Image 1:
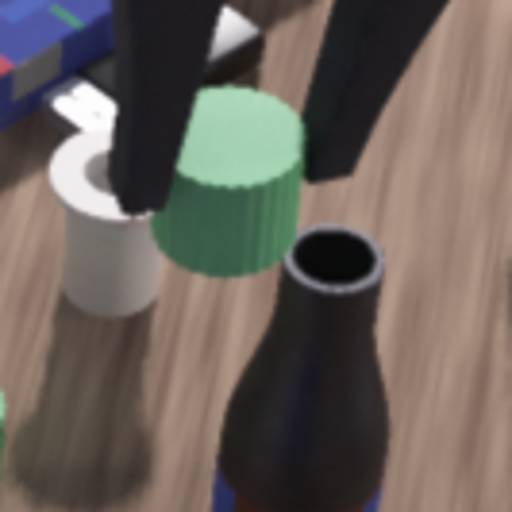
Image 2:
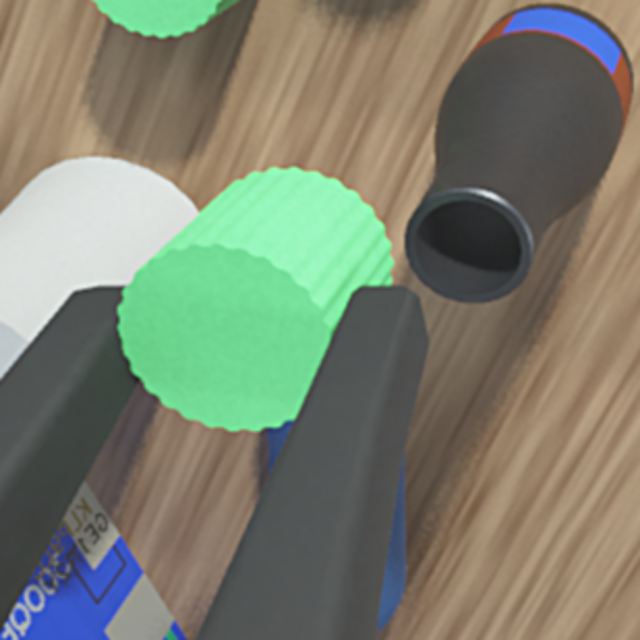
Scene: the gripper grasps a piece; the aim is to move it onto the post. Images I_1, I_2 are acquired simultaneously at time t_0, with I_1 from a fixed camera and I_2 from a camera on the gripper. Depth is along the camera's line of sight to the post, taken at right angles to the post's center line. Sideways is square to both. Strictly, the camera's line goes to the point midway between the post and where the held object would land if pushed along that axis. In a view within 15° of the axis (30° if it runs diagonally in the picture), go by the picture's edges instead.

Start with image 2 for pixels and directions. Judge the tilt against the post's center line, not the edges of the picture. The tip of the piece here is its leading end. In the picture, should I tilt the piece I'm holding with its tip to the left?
Yes
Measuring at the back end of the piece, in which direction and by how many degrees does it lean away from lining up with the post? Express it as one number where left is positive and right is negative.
+2°
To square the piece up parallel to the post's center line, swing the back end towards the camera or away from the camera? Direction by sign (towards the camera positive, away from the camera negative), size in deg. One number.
1
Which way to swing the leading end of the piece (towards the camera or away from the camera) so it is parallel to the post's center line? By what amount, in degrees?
away, 1 degree
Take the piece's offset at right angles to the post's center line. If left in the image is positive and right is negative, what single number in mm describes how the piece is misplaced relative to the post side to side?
+15.1 mm
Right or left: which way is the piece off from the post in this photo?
It's off to the left.
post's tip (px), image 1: [334, 257]
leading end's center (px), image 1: [223, 228]
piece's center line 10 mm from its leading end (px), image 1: [227, 173]
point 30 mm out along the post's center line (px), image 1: [361, 90]
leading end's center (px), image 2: [299, 254]
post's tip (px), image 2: [468, 248]
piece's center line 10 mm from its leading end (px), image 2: [257, 303]
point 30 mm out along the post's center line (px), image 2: [387, 408]
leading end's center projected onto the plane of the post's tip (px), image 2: [321, 225]
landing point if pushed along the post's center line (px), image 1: [219, 264]
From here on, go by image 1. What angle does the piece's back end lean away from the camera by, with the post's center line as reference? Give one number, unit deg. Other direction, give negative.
-1
